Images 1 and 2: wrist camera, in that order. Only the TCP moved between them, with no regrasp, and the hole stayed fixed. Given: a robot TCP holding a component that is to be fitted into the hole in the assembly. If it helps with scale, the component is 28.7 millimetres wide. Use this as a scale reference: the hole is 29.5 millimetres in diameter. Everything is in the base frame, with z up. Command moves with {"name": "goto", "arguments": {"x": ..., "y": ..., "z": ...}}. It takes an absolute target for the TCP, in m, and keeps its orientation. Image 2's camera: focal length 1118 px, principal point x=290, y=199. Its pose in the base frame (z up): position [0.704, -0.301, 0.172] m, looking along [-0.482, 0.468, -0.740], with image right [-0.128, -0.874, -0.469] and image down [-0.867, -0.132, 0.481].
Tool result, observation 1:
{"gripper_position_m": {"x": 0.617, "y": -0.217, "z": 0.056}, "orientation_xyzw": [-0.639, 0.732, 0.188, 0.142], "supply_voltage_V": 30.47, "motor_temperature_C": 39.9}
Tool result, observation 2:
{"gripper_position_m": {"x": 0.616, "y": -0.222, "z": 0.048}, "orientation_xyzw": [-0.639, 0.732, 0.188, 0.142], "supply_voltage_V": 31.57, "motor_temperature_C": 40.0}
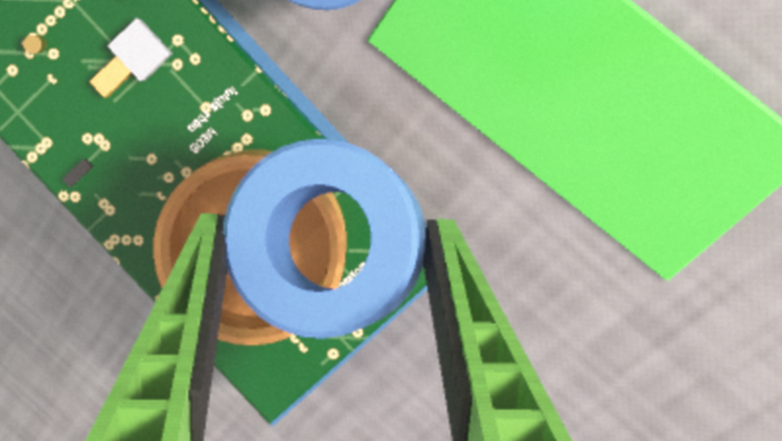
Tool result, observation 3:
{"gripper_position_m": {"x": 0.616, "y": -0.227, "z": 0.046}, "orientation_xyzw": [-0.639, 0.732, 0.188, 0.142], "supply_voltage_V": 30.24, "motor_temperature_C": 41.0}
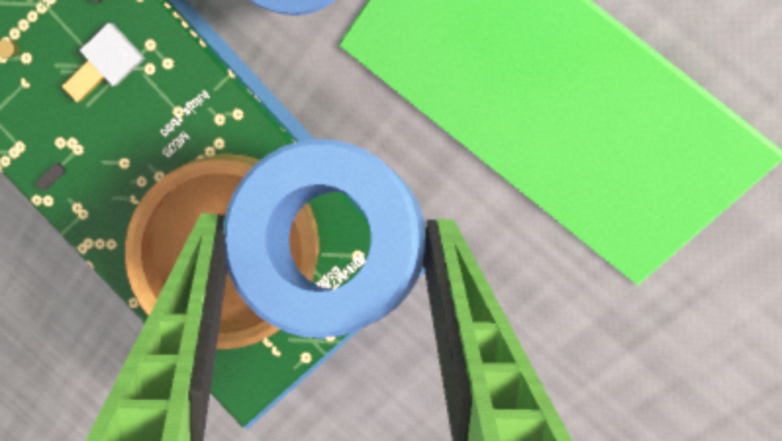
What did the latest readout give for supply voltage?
30.24 V
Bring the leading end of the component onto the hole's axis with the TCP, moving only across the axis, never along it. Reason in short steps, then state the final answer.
Now at {"x": 0.616, "y": -0.227, "z": 0.046}
Move by {"x": -0.004, "y": 0.019, "z": 0.012}
x: 0.616 - 0.004 = 0.612
y: -0.227 + 0.019 = -0.208
z: 0.046 + 0.012 = 0.058
Answer: {"name": "goto", "arguments": {"x": 0.612, "y": -0.208, "z": 0.058}}
